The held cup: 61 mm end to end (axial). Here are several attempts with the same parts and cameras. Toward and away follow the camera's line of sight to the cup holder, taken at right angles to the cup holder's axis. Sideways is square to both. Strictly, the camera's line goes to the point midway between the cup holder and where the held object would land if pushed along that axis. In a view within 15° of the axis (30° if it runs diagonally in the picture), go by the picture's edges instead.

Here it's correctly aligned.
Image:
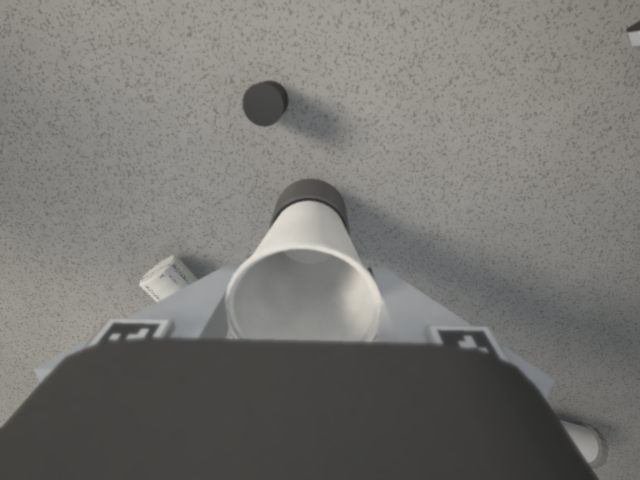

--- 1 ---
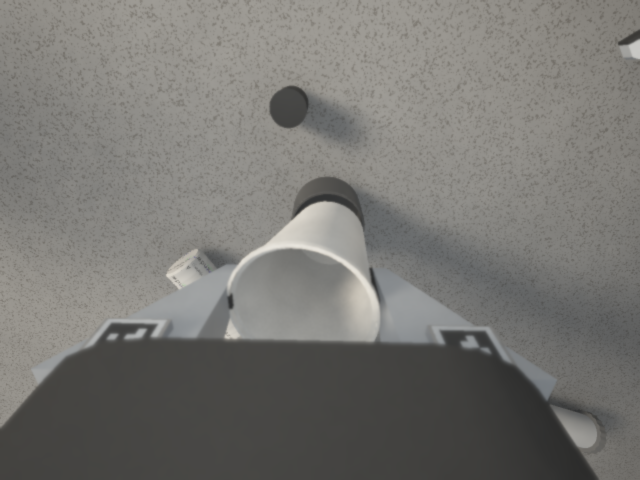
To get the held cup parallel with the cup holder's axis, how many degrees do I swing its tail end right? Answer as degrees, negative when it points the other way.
10
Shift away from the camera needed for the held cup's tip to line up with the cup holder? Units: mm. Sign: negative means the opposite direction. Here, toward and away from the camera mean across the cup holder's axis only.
3

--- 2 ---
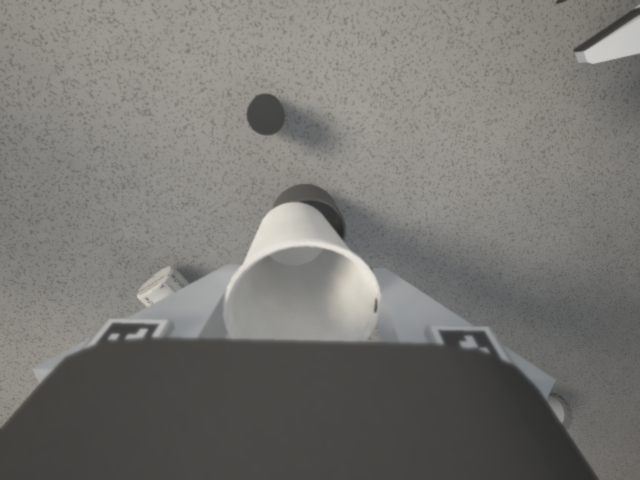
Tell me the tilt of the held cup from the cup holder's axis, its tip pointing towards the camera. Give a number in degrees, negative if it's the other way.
1
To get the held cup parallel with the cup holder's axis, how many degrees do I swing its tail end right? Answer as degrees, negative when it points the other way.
1
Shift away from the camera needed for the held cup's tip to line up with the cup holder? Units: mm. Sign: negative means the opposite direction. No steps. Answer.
6

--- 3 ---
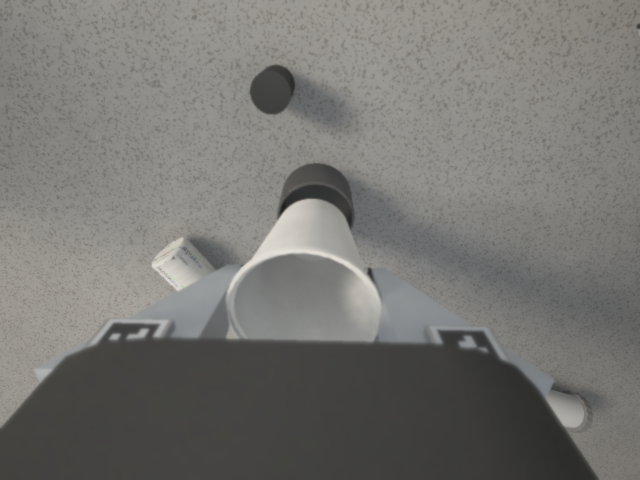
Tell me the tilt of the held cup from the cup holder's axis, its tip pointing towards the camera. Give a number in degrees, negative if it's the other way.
-3
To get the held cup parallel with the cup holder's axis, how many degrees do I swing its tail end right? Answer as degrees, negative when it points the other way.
2
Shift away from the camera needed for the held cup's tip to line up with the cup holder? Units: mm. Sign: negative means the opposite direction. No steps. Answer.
-2

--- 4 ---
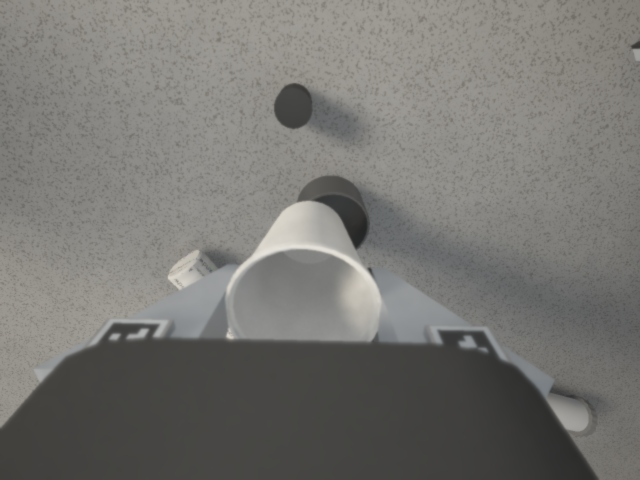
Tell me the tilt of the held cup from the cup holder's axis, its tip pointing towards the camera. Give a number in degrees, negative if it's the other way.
-2
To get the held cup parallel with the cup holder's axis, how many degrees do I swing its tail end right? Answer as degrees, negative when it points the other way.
2
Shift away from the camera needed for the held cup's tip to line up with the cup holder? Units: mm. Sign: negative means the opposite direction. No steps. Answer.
4

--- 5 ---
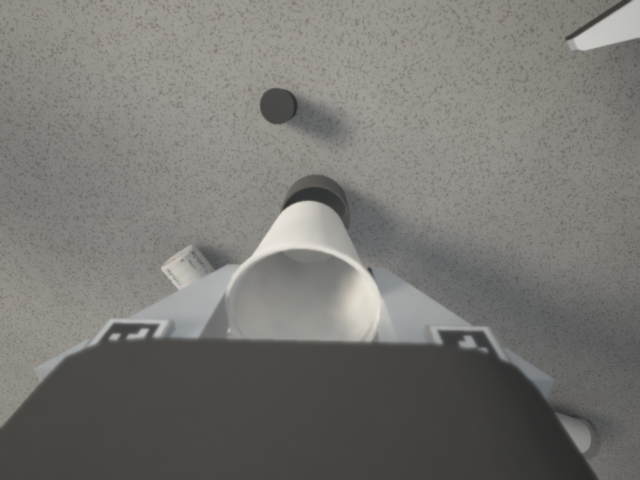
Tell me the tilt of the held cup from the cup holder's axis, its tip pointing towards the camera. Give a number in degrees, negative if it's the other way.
5
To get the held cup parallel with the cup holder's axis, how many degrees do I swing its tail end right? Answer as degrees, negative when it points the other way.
-1
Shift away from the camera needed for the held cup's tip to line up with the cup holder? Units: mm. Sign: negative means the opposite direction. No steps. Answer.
1

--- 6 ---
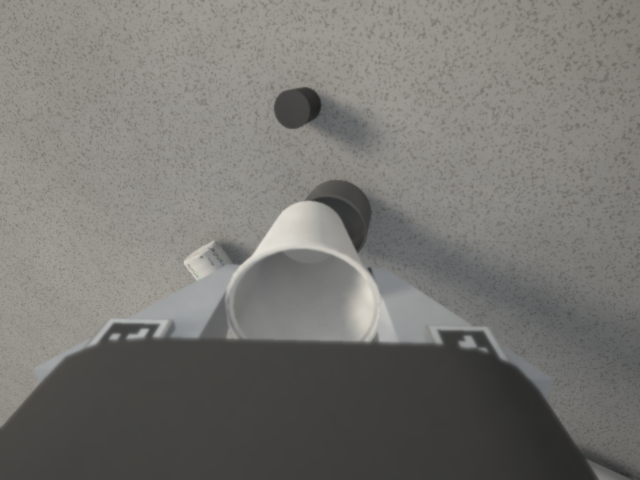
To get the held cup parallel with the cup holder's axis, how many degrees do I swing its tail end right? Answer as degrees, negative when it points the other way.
-11

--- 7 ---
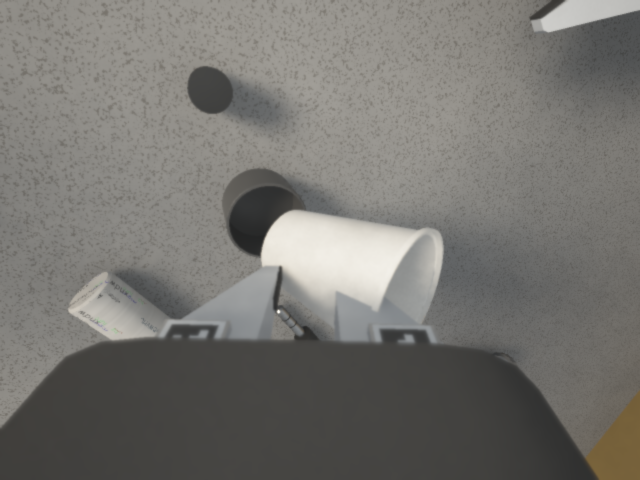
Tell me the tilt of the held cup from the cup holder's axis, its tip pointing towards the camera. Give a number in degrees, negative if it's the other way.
13
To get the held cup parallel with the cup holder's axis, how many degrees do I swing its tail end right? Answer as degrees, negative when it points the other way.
-29
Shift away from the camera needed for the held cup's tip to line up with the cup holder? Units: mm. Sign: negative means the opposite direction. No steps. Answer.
-8
